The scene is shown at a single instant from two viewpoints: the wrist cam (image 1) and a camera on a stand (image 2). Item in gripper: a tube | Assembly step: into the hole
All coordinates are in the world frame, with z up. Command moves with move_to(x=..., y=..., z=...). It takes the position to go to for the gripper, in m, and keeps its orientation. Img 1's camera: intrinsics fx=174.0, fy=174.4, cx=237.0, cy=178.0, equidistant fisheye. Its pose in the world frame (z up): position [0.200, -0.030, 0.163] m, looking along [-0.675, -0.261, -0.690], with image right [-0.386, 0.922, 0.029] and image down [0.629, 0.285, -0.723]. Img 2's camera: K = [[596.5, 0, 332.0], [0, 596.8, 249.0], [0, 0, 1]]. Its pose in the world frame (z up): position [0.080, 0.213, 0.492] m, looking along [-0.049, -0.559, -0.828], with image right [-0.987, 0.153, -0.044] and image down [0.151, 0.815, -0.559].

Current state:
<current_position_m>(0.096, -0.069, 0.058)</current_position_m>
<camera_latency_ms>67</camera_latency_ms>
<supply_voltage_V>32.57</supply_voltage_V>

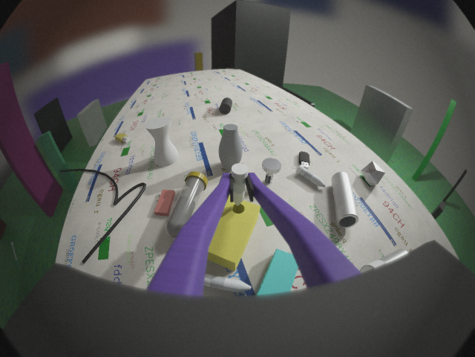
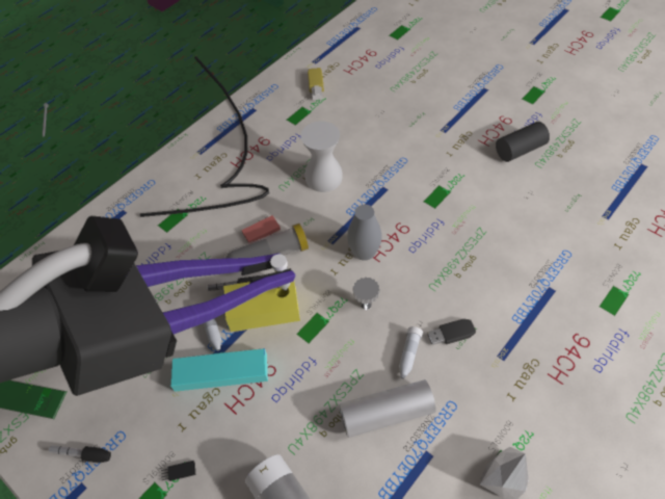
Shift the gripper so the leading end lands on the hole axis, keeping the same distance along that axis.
move_to(x=0.099, y=-0.067, z=0.058)
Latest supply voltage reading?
32.57 V
